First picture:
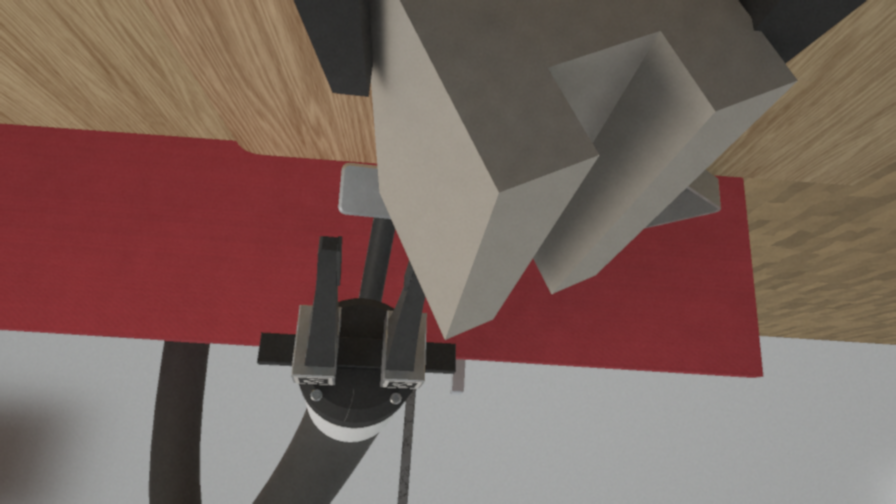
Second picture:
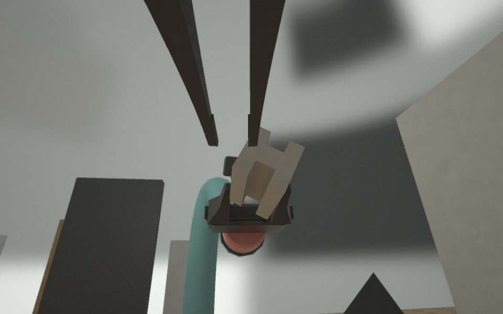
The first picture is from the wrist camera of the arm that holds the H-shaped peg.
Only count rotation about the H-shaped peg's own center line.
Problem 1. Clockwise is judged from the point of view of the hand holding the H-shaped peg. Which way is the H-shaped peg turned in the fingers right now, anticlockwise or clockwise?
Anticlockwise
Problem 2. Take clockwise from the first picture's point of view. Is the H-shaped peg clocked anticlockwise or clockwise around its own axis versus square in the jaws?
Anticlockwise
